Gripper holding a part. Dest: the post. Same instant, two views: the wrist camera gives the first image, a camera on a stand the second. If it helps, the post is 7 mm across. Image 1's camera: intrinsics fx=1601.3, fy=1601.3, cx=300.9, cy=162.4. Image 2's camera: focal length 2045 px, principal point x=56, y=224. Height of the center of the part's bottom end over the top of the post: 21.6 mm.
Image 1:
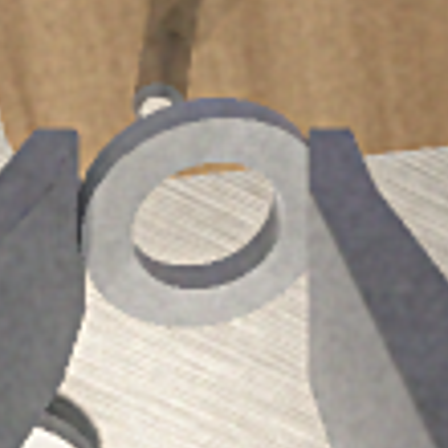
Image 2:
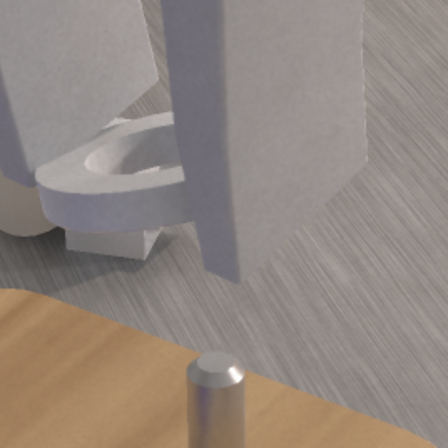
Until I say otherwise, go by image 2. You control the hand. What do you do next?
Tilt the part's back end 10° right and 13° towards the camera, pivoting on its leading end. Shift the part 4.9 mm right and 4.2 mm towards the camera. Then guide it straight on.
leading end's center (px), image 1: x=199, y=204
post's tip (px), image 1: x=158, y=111
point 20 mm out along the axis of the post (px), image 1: x=145, y=197
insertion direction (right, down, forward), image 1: [0.00, -0.53, 0.85]
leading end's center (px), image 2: x=169, y=186
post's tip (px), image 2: x=215, y=361
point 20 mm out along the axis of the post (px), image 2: x=213, y=216
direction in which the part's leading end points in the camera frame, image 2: [0.22, 0.93, 0.30]
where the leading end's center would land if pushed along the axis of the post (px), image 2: x=174, y=342
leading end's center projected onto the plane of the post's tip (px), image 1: x=208, y=111

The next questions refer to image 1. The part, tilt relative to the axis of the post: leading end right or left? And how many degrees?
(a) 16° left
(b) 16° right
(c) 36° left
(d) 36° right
a

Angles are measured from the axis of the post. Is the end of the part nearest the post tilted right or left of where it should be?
left
